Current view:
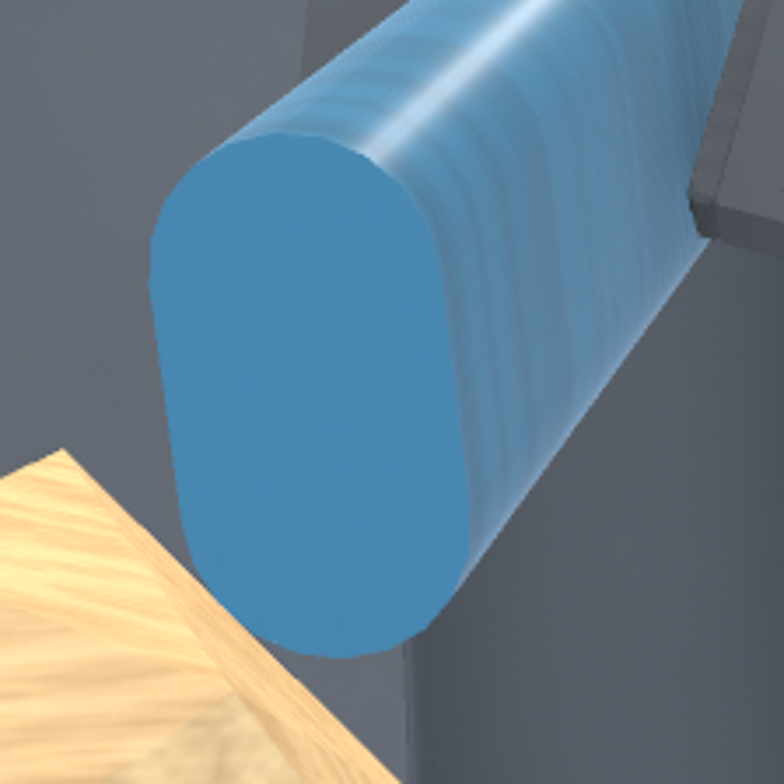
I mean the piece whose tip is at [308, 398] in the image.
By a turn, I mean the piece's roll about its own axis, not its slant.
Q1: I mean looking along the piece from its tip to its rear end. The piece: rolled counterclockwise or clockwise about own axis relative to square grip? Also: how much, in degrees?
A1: Counterclockwise, 19°
